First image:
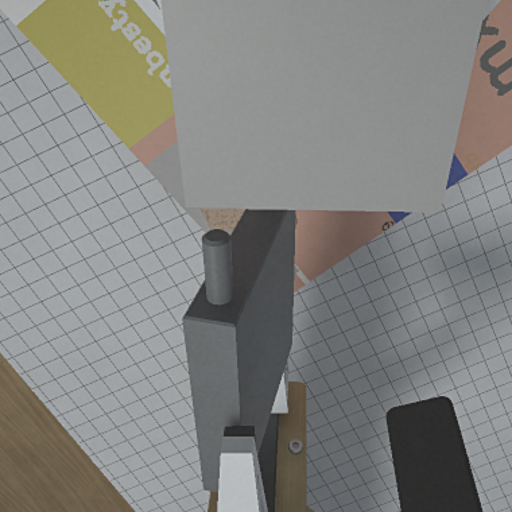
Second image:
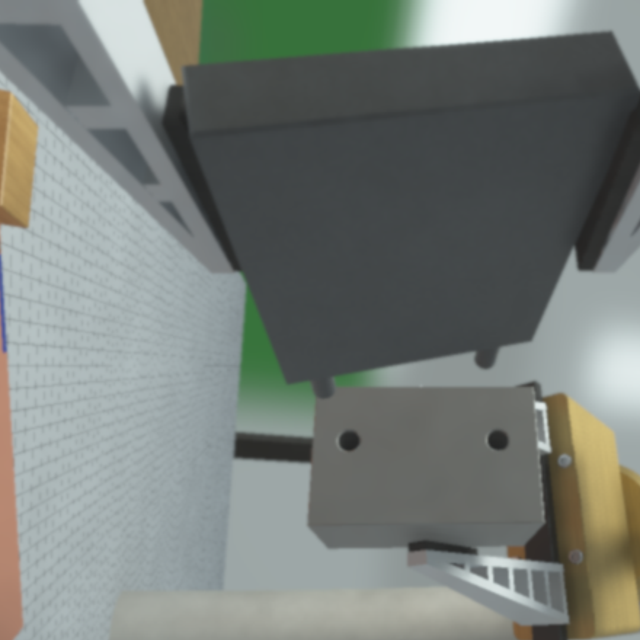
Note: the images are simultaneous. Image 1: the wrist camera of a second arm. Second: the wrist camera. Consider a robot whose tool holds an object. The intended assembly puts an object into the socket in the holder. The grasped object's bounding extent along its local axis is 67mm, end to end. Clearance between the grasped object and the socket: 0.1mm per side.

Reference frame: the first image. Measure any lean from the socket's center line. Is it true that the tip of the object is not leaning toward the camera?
Yes
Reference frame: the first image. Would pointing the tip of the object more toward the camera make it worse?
No
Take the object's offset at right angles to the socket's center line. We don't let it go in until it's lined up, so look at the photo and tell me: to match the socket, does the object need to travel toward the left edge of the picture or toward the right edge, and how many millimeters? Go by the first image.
Toward the right edge, 8.6 mm
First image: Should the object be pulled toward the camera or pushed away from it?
pulled
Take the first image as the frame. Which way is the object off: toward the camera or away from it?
Away from the camera, 4.0 mm.
